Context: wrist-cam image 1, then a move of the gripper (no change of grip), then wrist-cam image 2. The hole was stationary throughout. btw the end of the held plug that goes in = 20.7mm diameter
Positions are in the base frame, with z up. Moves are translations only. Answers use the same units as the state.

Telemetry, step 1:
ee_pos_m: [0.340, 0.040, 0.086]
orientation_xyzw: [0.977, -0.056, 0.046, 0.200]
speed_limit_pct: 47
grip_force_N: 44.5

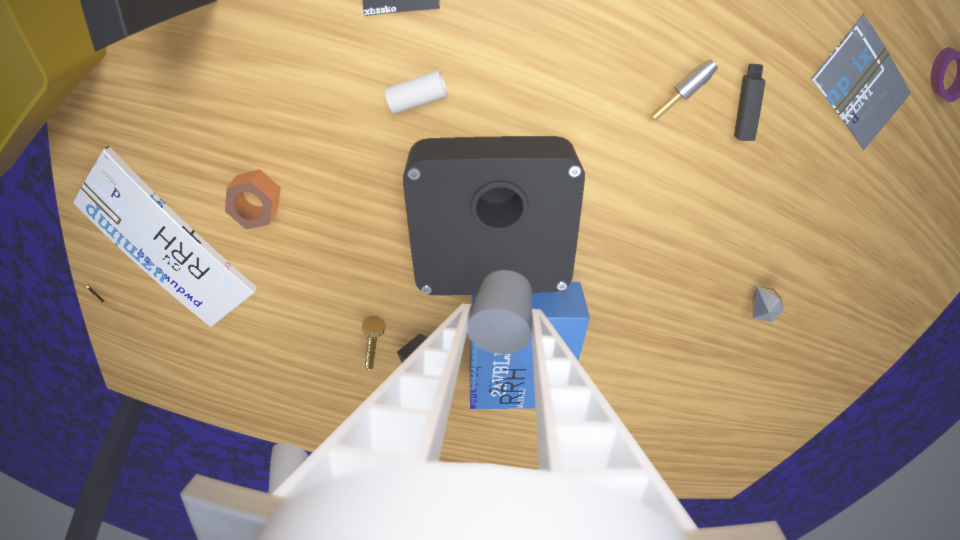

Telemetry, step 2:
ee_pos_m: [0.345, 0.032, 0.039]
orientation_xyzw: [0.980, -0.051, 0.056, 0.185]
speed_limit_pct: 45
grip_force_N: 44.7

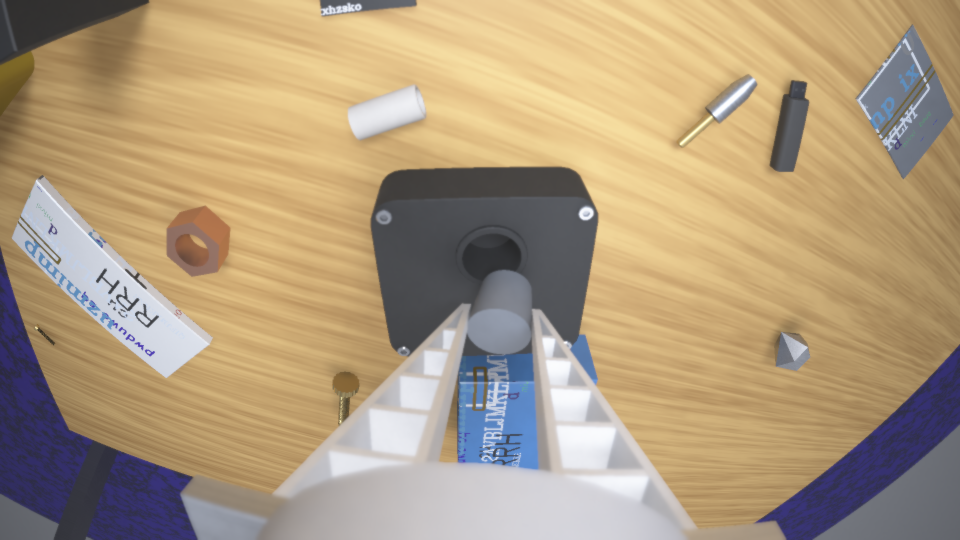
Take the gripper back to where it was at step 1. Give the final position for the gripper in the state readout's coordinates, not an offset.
[0.340, 0.040, 0.086]
